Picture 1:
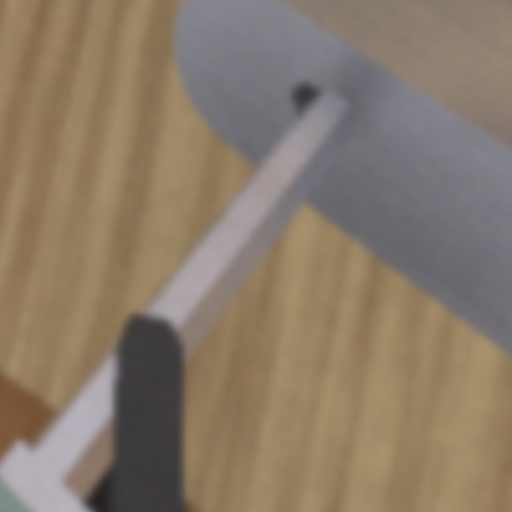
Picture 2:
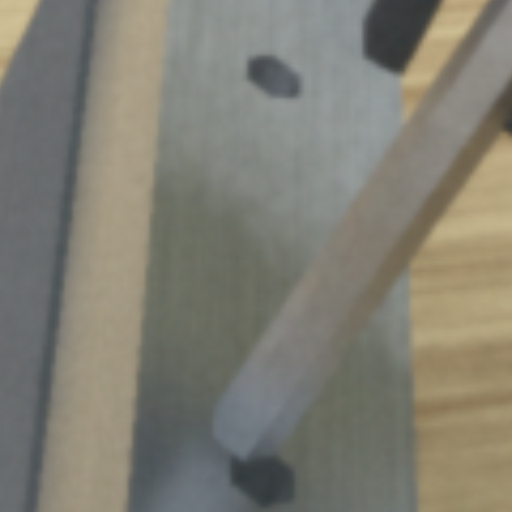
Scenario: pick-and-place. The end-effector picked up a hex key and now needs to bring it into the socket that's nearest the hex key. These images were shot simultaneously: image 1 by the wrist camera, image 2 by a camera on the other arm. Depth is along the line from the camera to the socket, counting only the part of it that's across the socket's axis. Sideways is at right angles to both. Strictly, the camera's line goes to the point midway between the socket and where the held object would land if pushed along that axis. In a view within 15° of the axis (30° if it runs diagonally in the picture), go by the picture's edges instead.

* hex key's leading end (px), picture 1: [336, 111]
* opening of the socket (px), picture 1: [313, 106]
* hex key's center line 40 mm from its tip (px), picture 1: [93, 424]
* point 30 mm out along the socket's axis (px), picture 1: [149, 317]
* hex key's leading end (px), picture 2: [242, 434]
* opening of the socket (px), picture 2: [263, 476]
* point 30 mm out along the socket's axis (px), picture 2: [452, 192]
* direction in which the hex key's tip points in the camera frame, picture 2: [-0.46, 0.67, 0.59]
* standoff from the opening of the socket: 1 mm
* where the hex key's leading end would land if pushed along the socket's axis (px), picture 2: [239, 439]
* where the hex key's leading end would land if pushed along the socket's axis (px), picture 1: [339, 108]

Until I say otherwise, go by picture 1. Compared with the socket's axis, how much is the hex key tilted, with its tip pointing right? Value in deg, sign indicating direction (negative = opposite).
1

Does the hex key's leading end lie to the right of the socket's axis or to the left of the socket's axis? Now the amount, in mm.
right, 2 mm

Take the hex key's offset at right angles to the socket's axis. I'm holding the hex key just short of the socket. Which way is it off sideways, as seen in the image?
Right.

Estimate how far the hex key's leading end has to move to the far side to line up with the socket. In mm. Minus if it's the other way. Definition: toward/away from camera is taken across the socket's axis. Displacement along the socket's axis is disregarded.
3

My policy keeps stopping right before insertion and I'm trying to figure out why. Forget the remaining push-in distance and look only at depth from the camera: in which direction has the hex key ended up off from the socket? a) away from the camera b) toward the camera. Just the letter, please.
b

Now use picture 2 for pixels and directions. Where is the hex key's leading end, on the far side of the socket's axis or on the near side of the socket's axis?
far side
